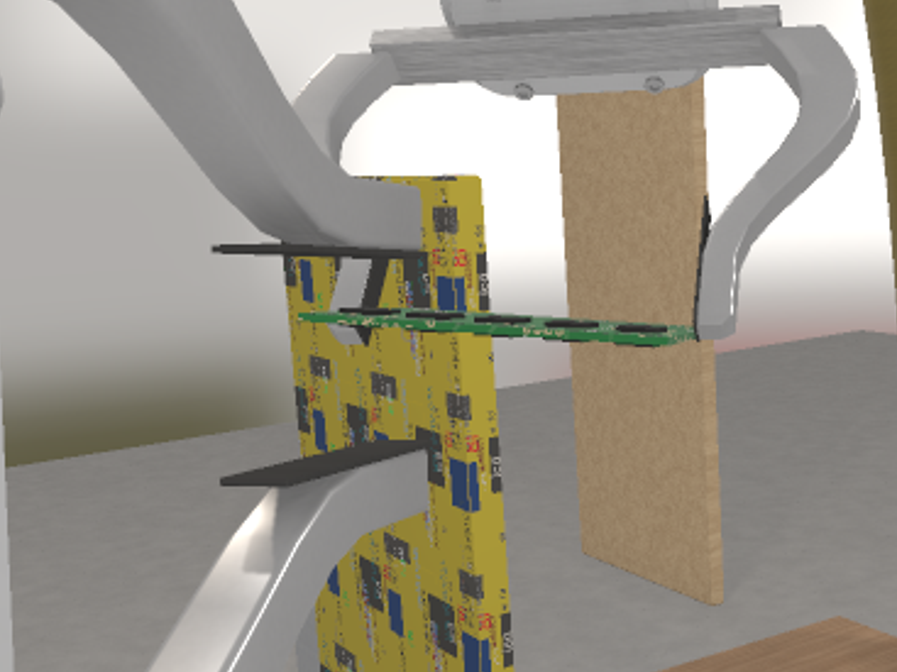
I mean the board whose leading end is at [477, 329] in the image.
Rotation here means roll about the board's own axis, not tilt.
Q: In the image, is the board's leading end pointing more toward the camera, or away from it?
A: toward

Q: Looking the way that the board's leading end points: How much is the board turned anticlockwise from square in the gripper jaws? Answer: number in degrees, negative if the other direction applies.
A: +5
